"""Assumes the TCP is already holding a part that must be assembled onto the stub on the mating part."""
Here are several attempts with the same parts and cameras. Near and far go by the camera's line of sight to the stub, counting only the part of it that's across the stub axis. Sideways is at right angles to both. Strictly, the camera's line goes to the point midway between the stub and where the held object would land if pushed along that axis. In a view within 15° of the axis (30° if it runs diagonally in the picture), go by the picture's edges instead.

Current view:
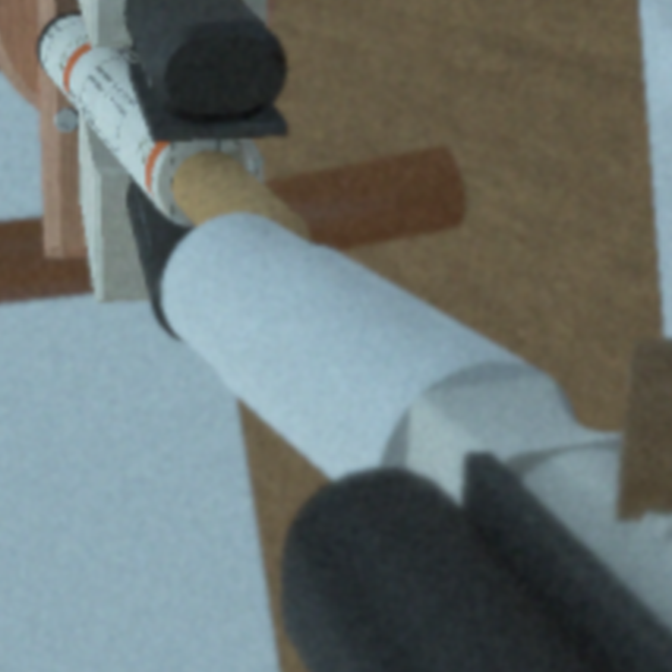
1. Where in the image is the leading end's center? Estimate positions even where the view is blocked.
(230, 282)
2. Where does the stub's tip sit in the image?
(275, 253)

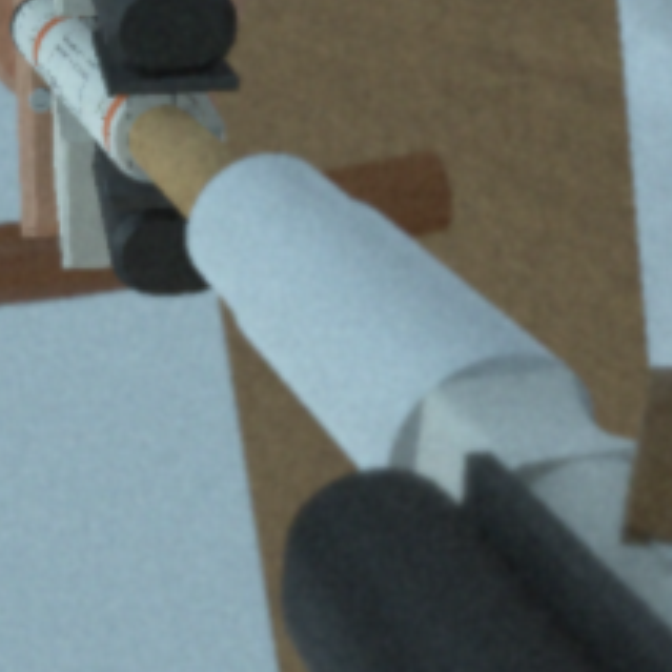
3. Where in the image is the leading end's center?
(258, 222)
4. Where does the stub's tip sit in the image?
(221, 194)

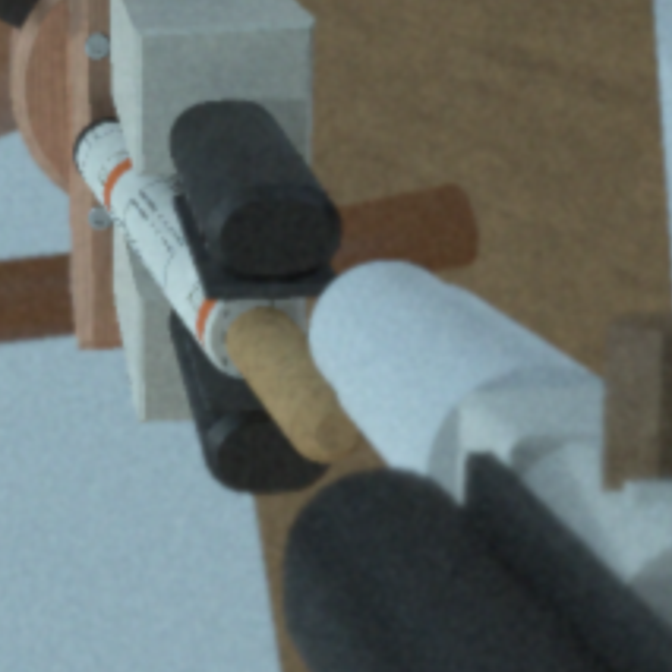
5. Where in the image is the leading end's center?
(383, 331)
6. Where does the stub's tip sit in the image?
(337, 432)

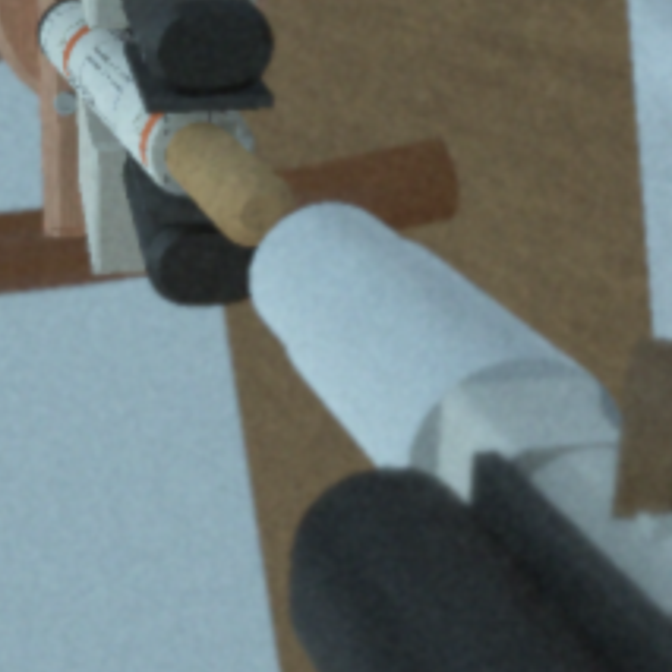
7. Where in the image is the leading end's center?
(322, 273)
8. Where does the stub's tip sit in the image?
(261, 214)

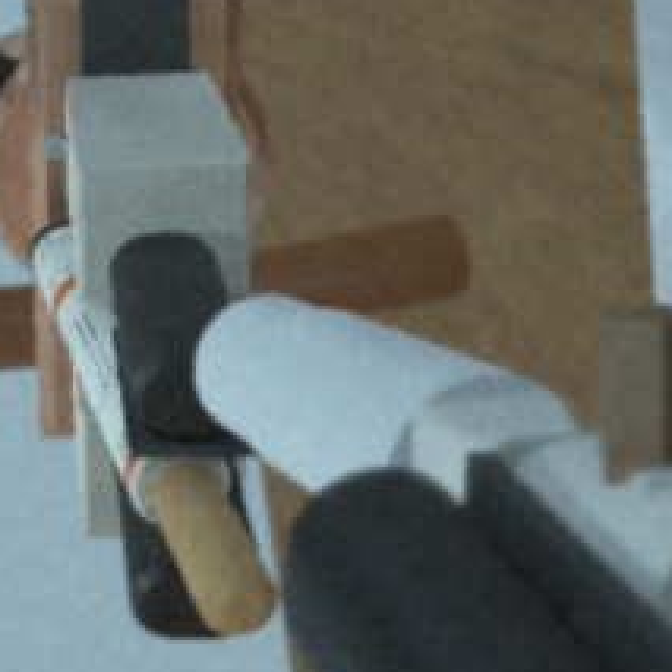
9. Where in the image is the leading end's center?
(263, 365)
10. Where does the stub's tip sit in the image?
(243, 611)

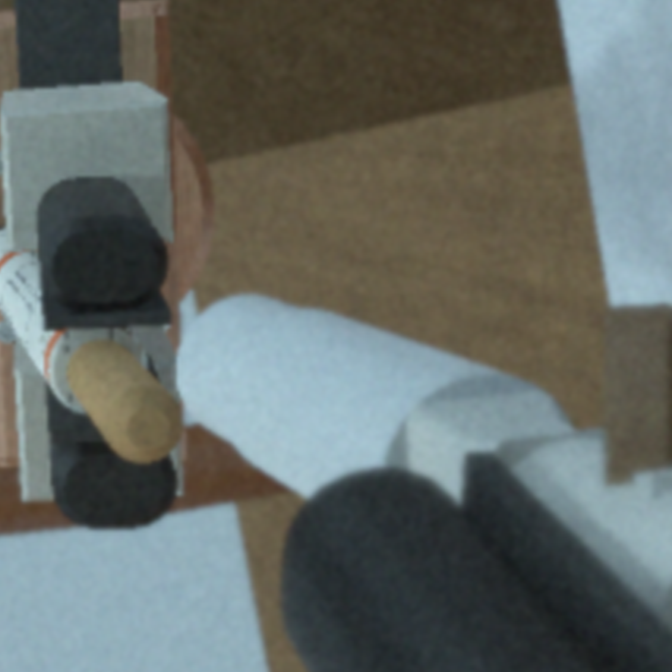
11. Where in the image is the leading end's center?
(243, 365)
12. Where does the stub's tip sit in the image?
(148, 428)

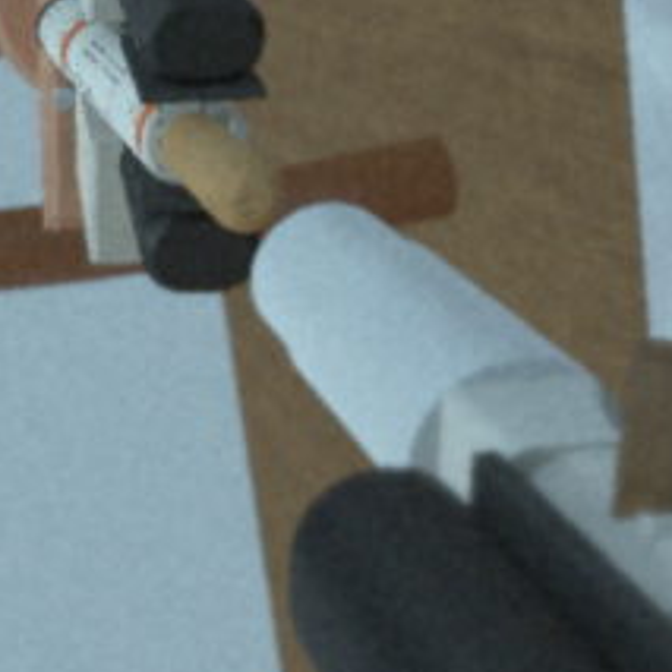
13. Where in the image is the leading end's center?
(323, 272)
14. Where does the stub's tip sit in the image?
(252, 201)

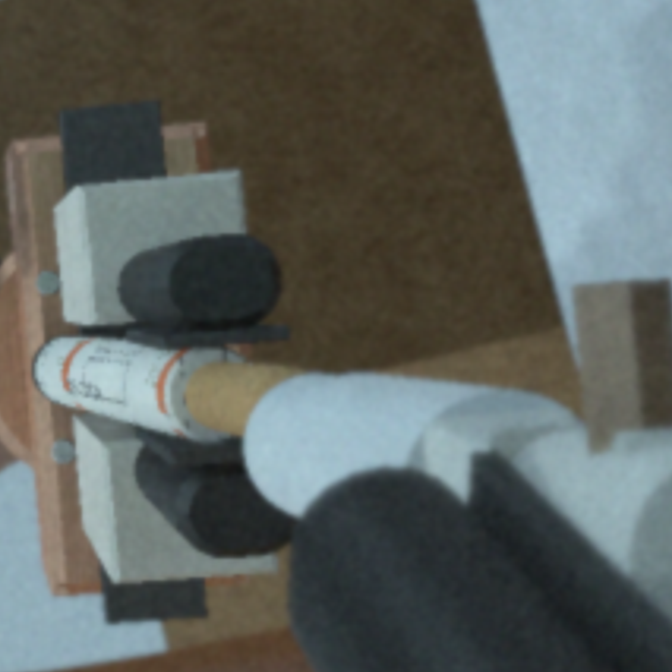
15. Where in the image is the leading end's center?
(314, 445)
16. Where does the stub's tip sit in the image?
(296, 408)
